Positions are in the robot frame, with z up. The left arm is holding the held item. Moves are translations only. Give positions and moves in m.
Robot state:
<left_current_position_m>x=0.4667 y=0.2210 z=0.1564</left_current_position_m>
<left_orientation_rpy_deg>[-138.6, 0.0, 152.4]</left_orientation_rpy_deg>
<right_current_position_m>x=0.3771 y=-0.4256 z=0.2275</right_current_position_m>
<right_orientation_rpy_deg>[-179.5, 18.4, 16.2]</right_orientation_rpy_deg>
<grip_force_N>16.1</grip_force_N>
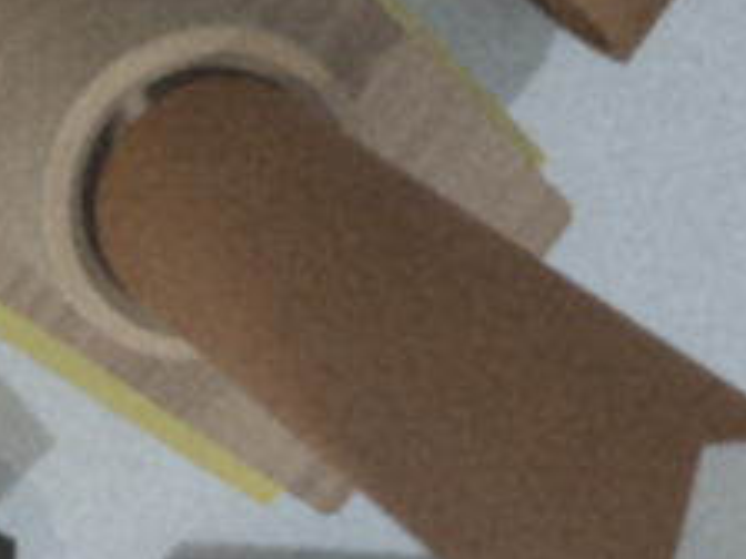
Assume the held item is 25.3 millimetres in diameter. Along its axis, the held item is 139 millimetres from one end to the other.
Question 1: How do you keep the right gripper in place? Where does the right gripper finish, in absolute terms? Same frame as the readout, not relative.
x=0.3771 y=-0.4256 z=0.2275

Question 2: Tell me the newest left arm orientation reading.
[-138.6, 0.0, 152.4]

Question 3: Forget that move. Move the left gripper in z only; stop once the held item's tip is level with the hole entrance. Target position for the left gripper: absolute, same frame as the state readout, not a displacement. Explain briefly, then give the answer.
Now at x=0.4667 y=0.2210 z=0.1564
Move by x=0.0000 y=0.0000 z=-0.0010
x: 0.4667 + 0.0000 = 0.4667
y: 0.2210 + 0.0000 = 0.2210
z: 0.1564 - 0.0010 = 0.1554
Answer: x=0.4667 y=0.2210 z=0.1554
